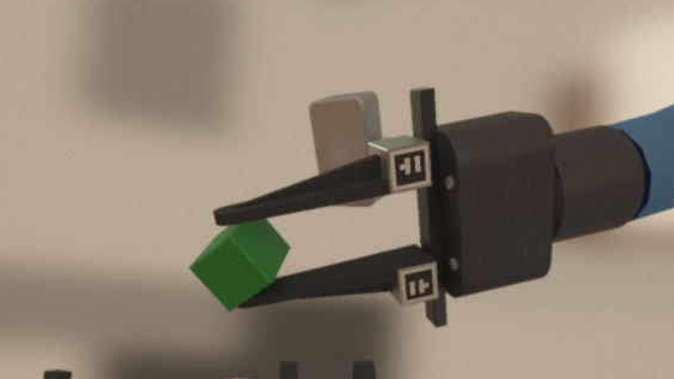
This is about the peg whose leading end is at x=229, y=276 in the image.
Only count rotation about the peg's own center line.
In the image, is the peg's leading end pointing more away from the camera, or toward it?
Toward
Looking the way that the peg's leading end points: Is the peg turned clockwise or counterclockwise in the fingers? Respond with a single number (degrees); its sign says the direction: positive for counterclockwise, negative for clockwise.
-30.2
